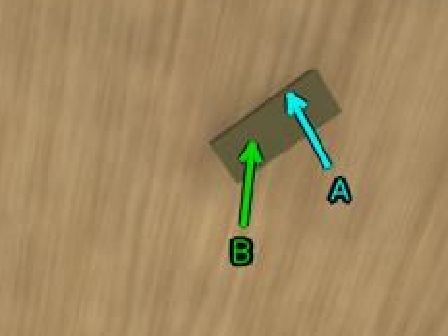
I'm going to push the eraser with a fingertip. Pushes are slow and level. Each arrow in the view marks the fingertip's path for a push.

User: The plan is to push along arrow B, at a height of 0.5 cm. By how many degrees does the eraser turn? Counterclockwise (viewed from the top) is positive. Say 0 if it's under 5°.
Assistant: -25

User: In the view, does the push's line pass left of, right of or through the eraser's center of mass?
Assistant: Left of it

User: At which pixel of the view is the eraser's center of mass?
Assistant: [273, 127]

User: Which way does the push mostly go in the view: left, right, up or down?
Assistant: up

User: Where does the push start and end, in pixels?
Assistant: From [243, 224] to [252, 144]
